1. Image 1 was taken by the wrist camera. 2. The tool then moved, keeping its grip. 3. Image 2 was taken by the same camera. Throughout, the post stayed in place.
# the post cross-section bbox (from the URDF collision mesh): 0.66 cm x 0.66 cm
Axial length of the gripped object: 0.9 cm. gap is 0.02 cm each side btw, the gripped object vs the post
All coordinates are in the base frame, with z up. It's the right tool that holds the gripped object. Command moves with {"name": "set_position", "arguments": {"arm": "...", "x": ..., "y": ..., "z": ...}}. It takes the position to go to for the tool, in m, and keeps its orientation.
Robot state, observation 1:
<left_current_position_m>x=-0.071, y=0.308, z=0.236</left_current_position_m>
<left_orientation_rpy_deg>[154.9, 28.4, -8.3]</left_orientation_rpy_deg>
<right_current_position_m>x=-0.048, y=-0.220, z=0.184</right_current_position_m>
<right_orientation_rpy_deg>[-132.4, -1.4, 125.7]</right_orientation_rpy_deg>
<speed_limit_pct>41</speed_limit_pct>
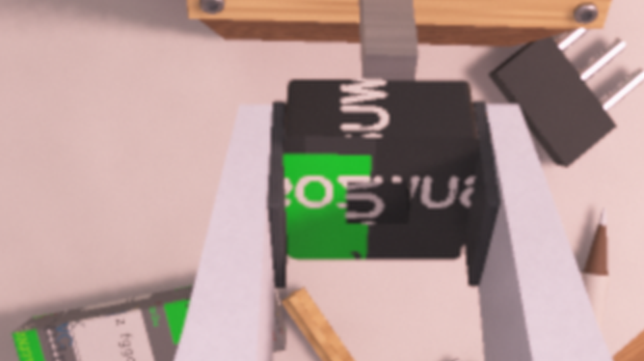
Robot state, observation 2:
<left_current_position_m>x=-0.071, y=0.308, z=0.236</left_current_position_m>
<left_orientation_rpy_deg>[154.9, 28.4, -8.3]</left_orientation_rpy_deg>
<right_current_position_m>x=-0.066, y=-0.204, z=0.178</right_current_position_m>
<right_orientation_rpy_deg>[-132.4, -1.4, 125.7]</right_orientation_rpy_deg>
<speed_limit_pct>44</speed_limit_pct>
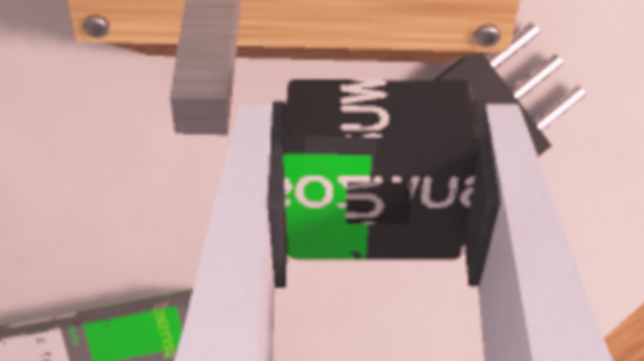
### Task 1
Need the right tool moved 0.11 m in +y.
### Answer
{"name": "set_position", "arguments": {"arm": "right", "x": -0.066, "y": -0.094, "z": 0.178}}
